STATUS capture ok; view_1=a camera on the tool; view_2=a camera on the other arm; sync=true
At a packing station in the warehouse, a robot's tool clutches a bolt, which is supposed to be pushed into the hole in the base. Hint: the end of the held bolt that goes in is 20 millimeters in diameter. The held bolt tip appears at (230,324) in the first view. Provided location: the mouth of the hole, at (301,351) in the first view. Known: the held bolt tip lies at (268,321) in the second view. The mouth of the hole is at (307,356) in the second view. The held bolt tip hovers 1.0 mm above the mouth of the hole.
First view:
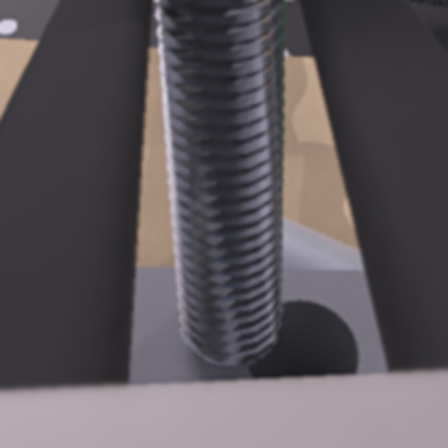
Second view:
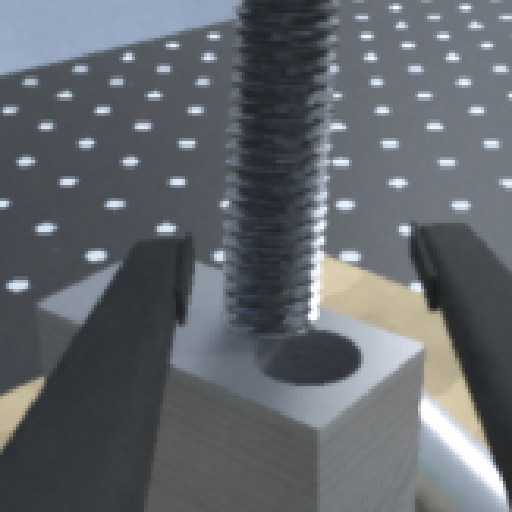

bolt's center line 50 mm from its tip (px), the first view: (224,131)
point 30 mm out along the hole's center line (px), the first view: (305,257)
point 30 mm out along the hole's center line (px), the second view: (309,215)
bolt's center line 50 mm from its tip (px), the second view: (282,78)
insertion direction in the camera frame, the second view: [0.01, 0.89, 0.46]
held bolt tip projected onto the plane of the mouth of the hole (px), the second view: (268,325)
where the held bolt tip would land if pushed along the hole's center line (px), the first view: (230,326)
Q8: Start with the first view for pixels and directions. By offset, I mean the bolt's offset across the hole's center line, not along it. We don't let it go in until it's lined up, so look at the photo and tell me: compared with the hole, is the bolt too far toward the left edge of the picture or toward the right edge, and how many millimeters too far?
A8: Toward the left edge, 13.5 mm
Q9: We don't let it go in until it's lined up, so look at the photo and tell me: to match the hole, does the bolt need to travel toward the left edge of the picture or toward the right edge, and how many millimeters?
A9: Toward the right edge, 13.5 mm
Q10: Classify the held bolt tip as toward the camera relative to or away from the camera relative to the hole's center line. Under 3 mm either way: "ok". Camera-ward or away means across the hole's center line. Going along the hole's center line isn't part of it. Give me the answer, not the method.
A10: away
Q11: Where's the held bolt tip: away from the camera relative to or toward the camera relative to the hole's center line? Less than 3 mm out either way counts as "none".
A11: away
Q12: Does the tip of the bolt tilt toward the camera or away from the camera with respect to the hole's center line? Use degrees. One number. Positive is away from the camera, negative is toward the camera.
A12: -5.6
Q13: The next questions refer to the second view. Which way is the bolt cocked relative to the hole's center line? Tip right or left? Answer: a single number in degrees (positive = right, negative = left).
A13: -3.4
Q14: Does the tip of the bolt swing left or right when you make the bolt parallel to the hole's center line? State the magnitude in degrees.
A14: right, 3.4 degrees
